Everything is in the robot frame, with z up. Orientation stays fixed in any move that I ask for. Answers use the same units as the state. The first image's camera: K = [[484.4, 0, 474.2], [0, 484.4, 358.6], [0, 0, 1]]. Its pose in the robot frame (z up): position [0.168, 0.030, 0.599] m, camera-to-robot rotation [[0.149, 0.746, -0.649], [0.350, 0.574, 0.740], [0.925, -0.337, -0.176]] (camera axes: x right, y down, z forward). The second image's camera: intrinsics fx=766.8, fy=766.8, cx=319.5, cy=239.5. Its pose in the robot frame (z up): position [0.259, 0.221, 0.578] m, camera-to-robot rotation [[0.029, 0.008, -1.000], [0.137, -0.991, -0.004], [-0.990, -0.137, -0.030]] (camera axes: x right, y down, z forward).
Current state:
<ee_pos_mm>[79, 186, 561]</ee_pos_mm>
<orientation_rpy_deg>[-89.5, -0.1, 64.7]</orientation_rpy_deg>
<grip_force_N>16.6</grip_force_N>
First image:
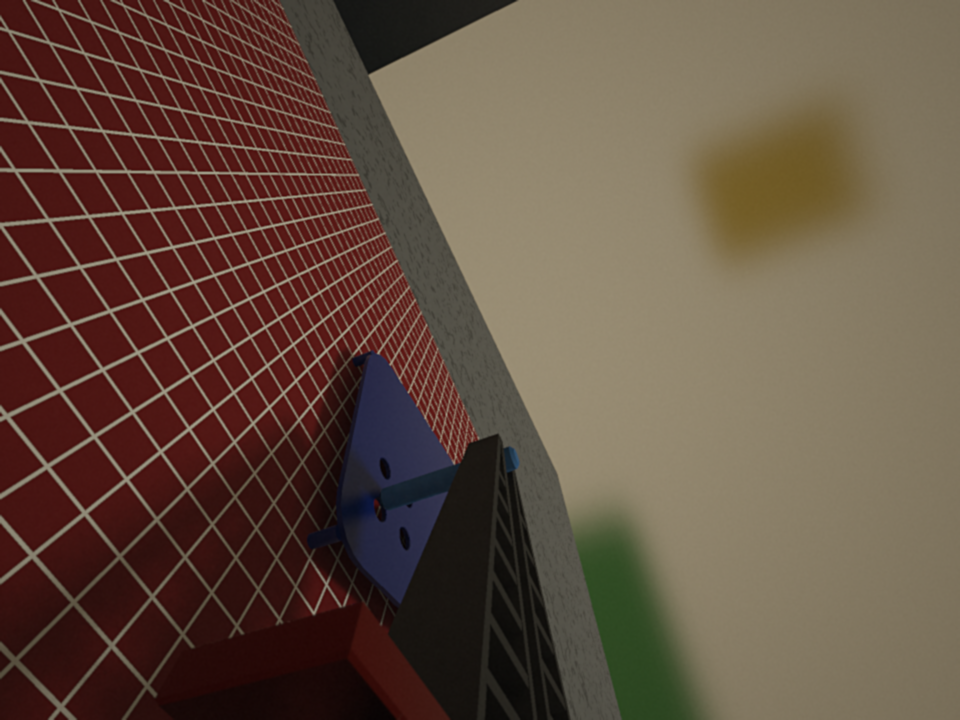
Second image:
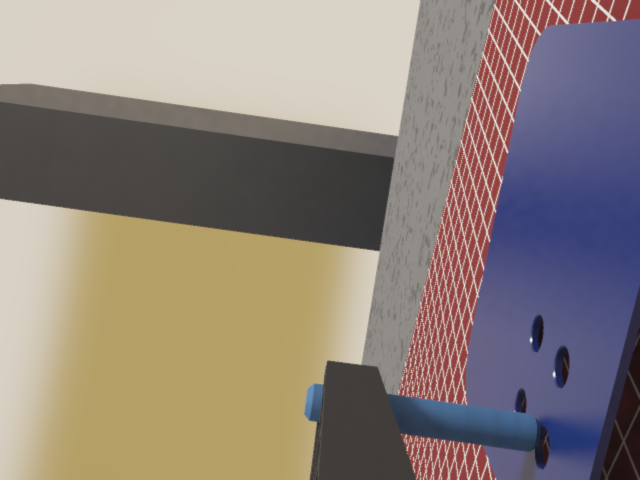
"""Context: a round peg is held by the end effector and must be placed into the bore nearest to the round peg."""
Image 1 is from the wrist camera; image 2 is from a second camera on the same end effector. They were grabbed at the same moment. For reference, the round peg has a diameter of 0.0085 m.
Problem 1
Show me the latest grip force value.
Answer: 16.6 N

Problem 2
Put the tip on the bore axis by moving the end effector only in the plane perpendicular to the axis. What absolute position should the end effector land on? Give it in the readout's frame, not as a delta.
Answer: [83, 184, 561]
